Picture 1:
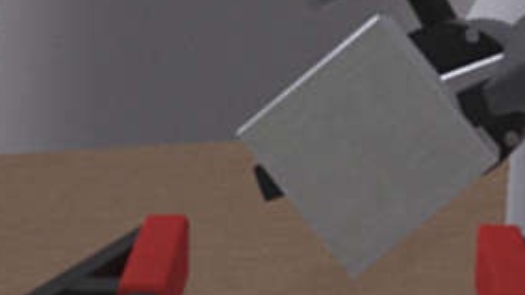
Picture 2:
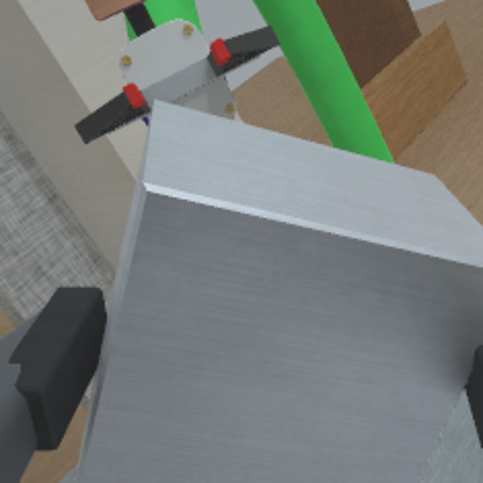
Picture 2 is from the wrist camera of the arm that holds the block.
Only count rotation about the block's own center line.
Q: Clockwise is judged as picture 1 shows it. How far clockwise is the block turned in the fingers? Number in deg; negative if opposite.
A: -19
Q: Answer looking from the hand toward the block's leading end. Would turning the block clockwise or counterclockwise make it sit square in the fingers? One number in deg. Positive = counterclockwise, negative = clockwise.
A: +19
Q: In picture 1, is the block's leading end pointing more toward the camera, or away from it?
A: toward
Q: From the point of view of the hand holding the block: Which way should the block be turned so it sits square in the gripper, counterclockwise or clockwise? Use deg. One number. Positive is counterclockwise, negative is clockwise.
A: +19
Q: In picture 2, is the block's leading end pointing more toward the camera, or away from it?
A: away
